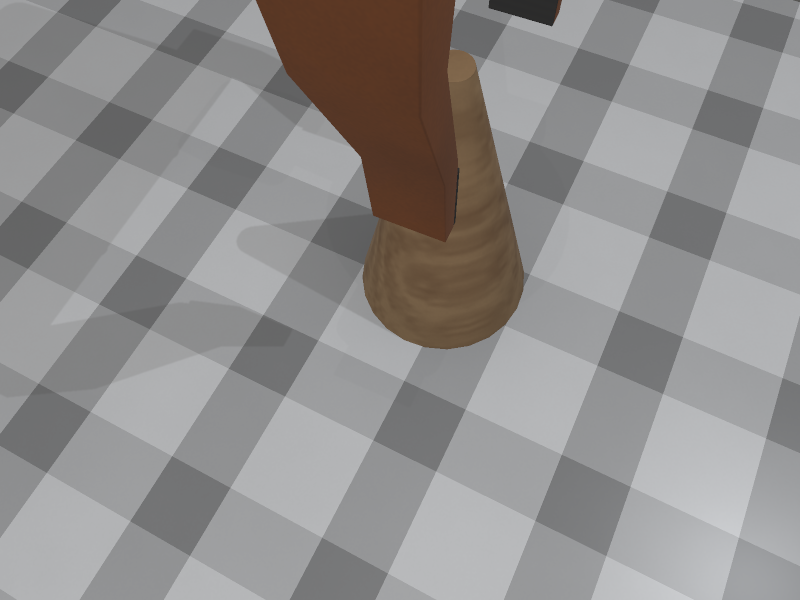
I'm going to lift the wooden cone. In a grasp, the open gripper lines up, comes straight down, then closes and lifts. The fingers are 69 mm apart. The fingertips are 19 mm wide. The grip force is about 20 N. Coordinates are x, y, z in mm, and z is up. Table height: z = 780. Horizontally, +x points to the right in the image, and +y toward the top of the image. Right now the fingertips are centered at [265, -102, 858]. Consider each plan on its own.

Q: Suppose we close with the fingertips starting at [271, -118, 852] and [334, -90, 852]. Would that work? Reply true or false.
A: false

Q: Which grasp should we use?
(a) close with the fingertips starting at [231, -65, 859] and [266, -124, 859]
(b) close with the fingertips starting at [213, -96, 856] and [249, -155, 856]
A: (a)
